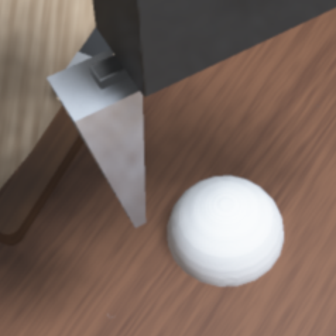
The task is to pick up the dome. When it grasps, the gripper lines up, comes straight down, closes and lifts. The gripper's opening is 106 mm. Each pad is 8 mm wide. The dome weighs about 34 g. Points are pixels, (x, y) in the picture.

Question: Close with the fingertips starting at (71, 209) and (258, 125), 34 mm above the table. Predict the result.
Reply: The fingers miss it, and close on air.
